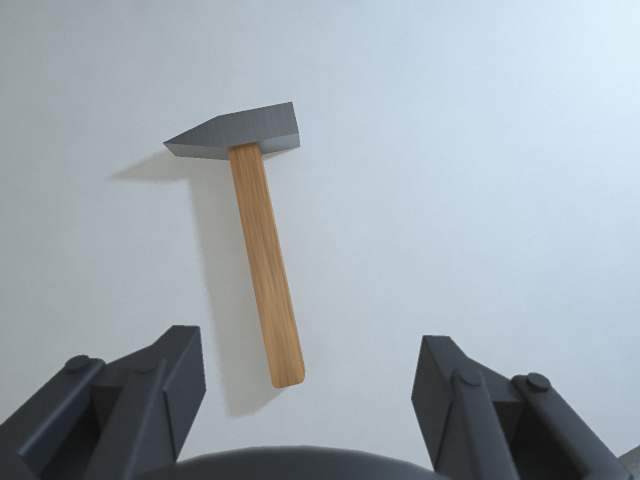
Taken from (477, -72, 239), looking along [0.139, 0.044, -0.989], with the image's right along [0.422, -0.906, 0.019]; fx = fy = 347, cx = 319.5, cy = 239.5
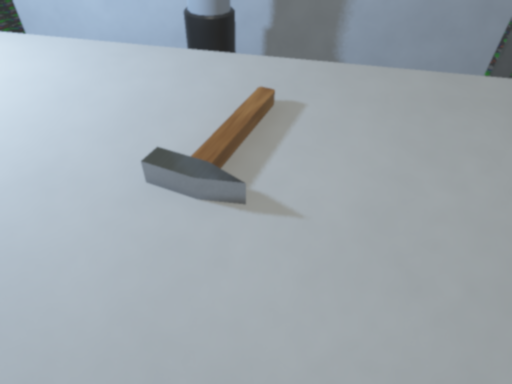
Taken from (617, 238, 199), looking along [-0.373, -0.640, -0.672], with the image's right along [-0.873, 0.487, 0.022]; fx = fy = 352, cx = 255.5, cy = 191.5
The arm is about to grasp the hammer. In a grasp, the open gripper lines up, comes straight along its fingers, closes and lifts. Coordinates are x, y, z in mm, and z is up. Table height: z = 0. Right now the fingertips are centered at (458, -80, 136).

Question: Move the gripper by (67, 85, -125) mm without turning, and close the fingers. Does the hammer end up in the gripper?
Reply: Yes.

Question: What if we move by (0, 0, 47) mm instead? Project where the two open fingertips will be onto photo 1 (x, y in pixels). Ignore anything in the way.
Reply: (104, 423) and (507, 438)

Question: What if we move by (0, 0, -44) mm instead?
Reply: (237, 338) and (384, 344)

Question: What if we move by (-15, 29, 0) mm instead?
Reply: (85, 366) and (300, 374)

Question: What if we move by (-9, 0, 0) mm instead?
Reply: (187, 392) and (403, 400)
